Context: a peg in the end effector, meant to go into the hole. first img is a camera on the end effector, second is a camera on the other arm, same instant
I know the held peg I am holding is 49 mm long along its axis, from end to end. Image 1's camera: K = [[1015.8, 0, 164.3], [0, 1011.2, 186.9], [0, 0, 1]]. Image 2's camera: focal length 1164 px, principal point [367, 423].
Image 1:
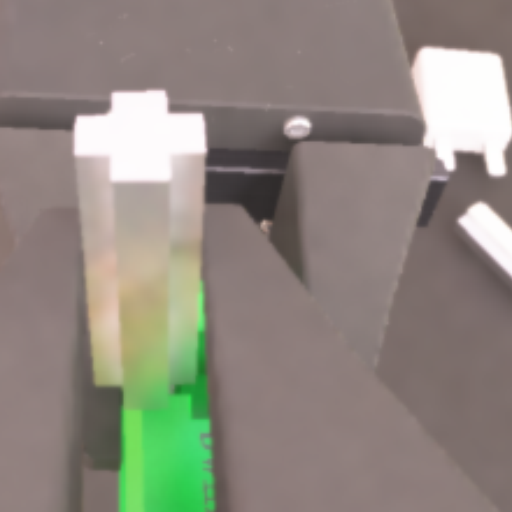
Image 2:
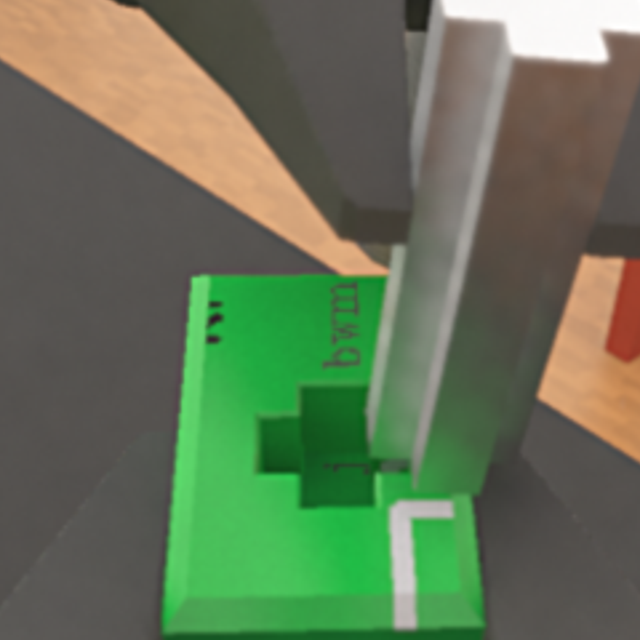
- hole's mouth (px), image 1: [214, 372]
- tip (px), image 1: [145, 366]
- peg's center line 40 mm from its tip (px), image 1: [141, 187]
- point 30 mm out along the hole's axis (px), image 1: [241, 243]
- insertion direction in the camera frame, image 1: [-0.09, 0.71, 0.70]
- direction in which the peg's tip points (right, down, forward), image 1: [0.00, 0.69, 0.72]
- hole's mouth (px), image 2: [336, 441]
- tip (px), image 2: [440, 436]
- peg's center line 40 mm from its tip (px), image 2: [519, 108]
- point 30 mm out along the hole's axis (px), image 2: [337, 222]
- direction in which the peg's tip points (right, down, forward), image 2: [-0.11, 0.66, 0.75]
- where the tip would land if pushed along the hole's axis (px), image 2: [440, 441]
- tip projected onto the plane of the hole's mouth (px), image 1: [144, 370]

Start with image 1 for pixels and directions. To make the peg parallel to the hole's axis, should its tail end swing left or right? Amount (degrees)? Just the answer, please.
right, 5°

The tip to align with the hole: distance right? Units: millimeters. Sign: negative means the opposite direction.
10.7

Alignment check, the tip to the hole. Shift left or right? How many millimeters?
right, 10.7 mm

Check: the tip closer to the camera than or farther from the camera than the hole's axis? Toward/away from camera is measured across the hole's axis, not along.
closer

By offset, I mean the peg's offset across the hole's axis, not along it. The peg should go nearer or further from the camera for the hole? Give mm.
Further, 1.8 mm.

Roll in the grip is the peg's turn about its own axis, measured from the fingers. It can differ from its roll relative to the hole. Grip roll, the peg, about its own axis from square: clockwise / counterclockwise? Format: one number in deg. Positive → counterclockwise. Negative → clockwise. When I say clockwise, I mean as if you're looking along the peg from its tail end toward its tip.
0

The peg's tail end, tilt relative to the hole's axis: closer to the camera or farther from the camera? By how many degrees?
closer, 2°

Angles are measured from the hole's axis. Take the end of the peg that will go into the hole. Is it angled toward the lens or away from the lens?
Away from the lens

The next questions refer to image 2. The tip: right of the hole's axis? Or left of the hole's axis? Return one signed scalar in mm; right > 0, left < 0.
10.8
